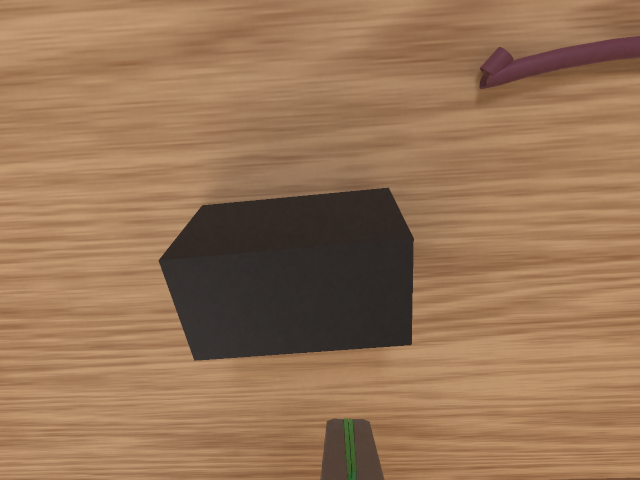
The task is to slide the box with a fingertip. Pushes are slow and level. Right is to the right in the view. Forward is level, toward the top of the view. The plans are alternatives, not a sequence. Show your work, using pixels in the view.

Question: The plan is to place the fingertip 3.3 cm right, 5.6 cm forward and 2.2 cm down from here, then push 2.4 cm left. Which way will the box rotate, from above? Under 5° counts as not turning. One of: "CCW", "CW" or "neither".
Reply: Center of mass: (297, 268)
Path: (450, 248) to (375, 249)
The line of the push goes through the center of mass.
That leaves almost no lever to turn it.
Answer: neither

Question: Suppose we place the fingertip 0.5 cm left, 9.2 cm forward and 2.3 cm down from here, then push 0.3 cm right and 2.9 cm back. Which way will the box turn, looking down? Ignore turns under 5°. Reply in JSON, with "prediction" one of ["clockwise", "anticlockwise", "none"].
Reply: Center of mass: (297, 268)
Path: (336, 135) to (344, 228)
Looking along the push, its line passes 1.5 cm left of the center of mass.
Pushing on the left turns it clockwise.
Answer: {"prediction": "clockwise"}

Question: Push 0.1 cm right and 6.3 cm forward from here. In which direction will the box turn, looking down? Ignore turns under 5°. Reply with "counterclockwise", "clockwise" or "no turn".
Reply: Center of mass: (297, 268)
Path: (347, 423) to (358, 263)
Looking along the push, its line passes 1.7 cm right of the center of mass.
Pushing on the right turns it counterclockwise.
Answer: counterclockwise

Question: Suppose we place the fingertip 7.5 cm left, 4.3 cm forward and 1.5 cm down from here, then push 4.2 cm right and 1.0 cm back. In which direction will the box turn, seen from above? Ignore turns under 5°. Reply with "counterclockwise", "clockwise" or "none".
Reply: Center of mass: (297, 268)
Path: (117, 291) to (248, 315)
Looking along the push, its line passes 2.5 cm right of the center of mass.
Pushing on the right turns it counterclockwise.
Answer: counterclockwise

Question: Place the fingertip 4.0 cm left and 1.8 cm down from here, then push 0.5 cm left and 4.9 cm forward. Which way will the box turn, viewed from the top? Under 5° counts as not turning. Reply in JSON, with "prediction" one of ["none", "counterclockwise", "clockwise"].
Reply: Center of mass: (297, 268)
Path: (242, 379) to (212, 271)
Looking along the push, its line passes 2.9 cm left of the center of mass.
Pushing on the left turns it clockwise.
Answer: {"prediction": "clockwise"}

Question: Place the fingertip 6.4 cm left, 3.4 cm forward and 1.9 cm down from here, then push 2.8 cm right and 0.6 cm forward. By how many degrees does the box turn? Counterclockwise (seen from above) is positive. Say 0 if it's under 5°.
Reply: Center of mass: (297, 268)
Path: (163, 308) to (244, 294)
Looking along the push, its line passes 1.1 cm right of the center of mass.
Pushing on the right turns it counterclockwise.
Answer: 11
